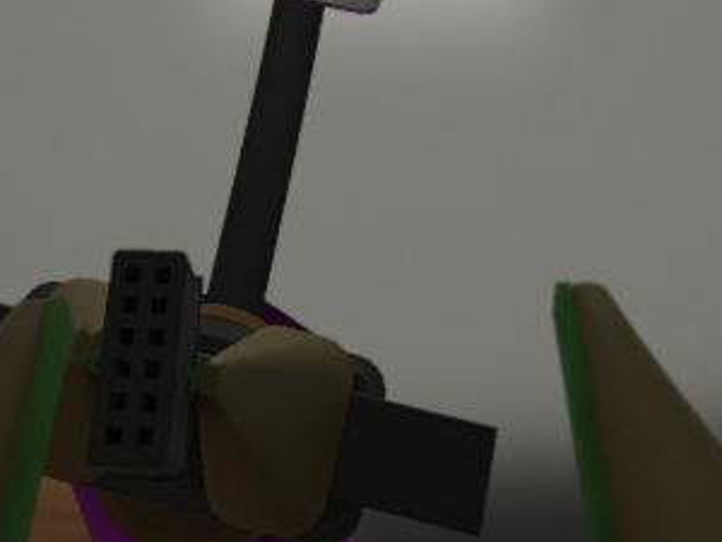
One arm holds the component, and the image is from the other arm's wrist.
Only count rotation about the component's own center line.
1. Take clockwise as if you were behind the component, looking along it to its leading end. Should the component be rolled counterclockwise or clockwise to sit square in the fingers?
Counterclockwise
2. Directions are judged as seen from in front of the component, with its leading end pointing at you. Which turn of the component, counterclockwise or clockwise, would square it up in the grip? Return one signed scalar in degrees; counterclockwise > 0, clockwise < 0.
-11
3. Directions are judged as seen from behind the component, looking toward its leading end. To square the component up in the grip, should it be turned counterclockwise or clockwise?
Counterclockwise
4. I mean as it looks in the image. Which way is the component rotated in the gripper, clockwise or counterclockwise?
Counterclockwise
